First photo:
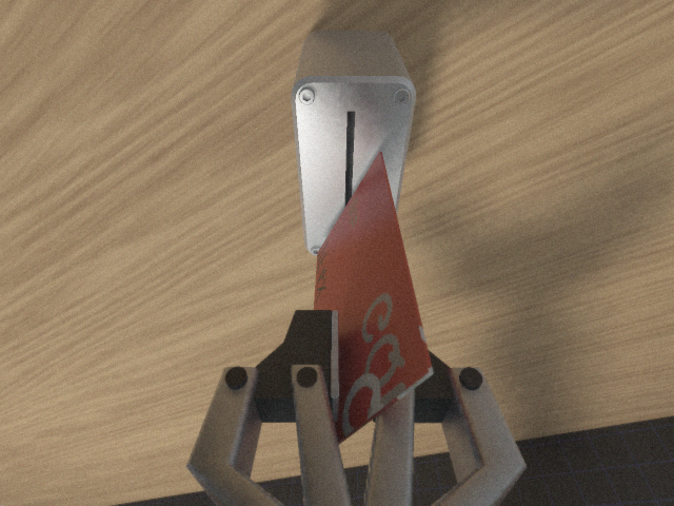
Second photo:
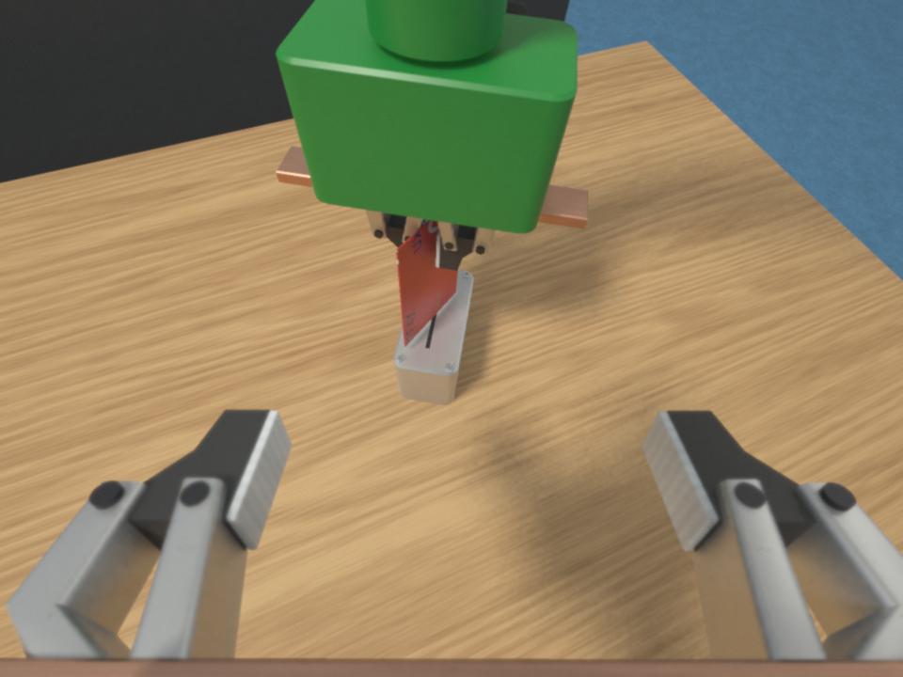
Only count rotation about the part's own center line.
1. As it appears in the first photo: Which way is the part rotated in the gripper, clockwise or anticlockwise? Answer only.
clockwise
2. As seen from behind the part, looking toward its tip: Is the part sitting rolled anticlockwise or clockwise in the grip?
clockwise
